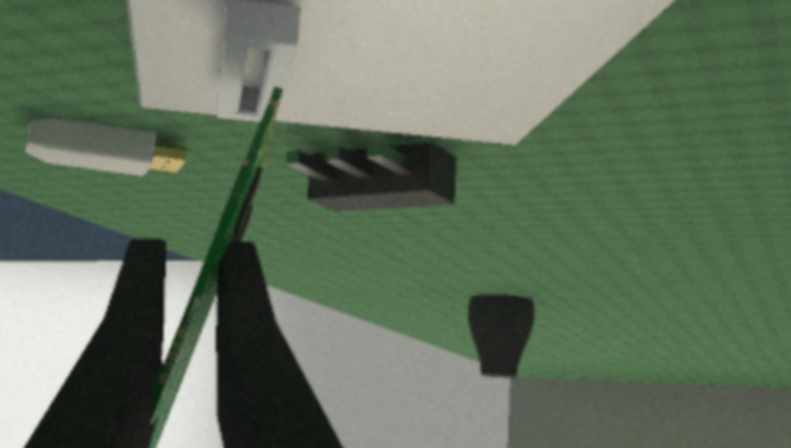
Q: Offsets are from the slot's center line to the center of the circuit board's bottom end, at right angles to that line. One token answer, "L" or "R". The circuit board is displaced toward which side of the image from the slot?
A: R
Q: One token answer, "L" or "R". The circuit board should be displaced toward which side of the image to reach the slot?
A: L
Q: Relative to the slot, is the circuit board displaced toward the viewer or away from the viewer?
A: Toward the viewer
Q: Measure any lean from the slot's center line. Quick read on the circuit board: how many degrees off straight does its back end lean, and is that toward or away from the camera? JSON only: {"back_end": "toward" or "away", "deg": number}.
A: {"back_end": "toward", "deg": 17}
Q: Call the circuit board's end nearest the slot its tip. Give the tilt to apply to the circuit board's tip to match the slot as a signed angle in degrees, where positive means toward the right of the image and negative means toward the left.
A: -15°
